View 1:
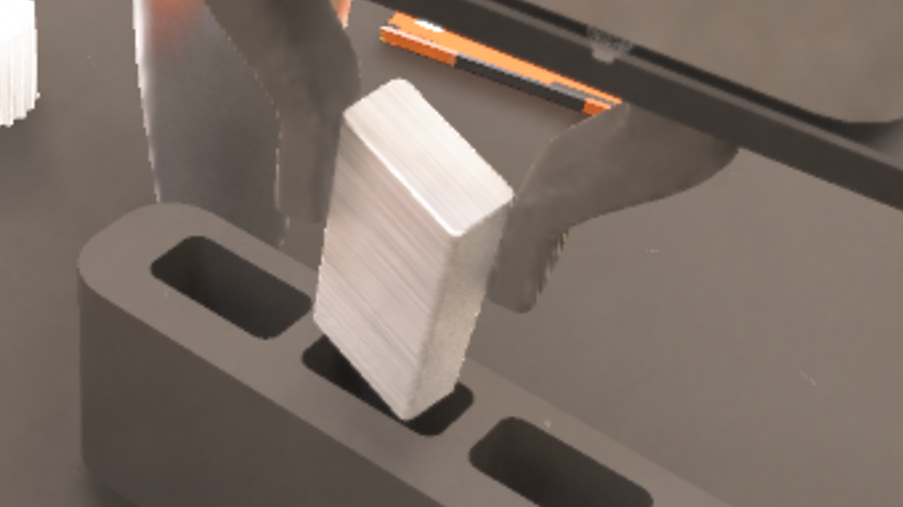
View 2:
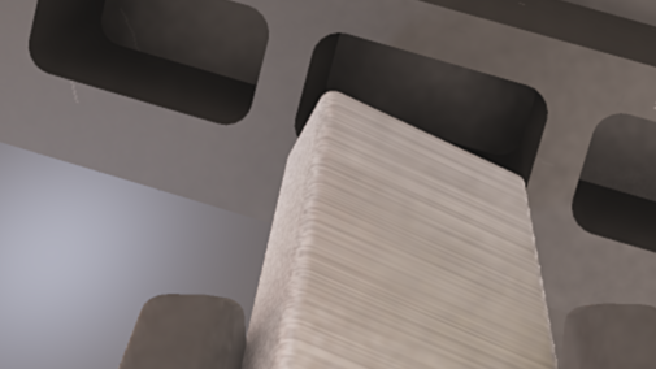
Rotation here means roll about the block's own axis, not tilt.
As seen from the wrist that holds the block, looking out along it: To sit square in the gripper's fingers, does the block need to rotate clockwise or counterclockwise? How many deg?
27° counterclockwise
